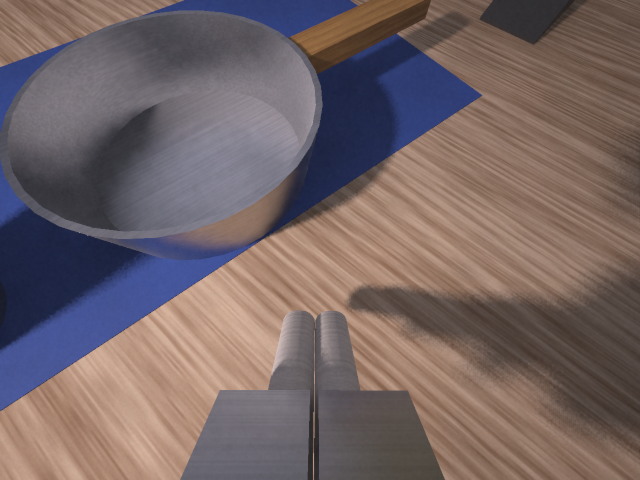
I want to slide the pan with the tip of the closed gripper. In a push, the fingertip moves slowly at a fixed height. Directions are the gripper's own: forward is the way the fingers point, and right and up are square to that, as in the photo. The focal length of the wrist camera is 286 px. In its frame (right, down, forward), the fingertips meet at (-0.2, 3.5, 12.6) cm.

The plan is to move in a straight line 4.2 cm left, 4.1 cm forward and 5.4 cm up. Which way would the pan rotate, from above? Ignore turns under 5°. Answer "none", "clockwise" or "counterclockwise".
none
